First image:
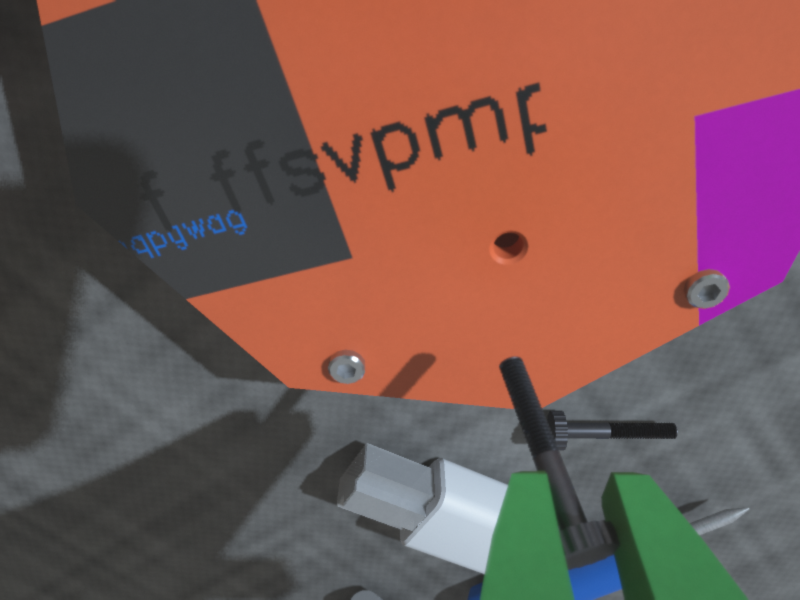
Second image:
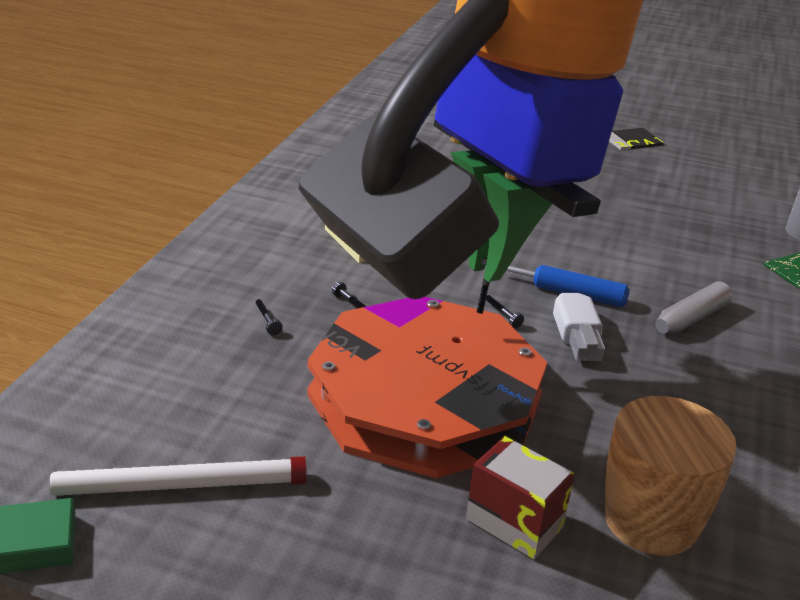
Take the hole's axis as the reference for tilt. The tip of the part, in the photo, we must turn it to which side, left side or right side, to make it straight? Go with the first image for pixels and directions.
right
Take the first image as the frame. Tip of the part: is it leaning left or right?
Left.
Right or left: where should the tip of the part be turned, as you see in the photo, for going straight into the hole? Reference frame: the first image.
right
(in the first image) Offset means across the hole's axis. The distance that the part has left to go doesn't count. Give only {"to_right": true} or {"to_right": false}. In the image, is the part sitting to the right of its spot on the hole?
{"to_right": false}
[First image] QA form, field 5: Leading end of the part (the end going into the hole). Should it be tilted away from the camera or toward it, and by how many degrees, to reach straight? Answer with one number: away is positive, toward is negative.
20.5°
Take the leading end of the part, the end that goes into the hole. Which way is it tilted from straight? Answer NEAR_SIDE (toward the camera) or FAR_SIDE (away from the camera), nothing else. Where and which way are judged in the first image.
NEAR_SIDE
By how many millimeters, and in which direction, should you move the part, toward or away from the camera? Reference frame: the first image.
9 mm toward the camera
